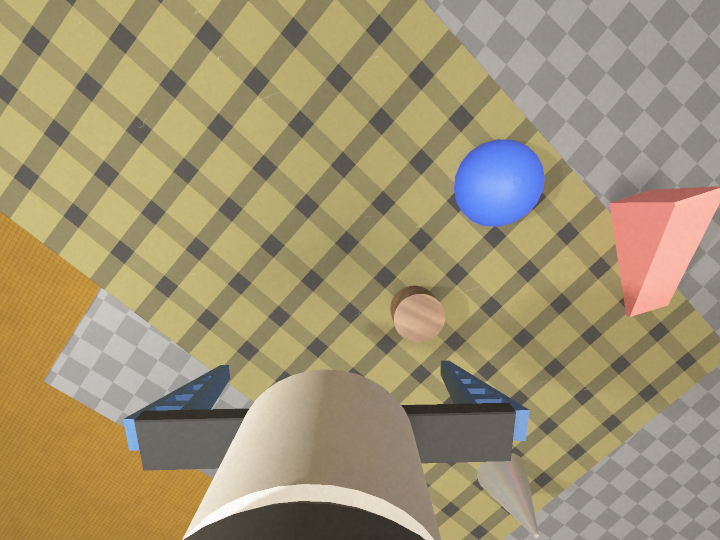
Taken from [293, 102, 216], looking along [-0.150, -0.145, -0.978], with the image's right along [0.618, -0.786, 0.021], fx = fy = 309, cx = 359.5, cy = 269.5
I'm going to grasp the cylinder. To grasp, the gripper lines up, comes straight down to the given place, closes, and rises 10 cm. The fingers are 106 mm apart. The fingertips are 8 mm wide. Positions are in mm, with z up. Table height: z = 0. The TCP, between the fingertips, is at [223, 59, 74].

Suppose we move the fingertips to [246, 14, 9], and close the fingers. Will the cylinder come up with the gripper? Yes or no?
No

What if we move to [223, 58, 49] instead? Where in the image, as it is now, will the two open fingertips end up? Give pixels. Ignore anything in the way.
[248, 349] and [430, 346]
